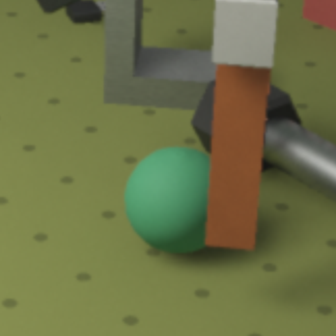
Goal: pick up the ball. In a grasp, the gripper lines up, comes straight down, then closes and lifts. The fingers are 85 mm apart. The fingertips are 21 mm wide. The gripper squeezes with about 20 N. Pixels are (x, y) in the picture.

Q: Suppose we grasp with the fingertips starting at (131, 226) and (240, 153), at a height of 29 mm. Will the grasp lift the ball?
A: Yes
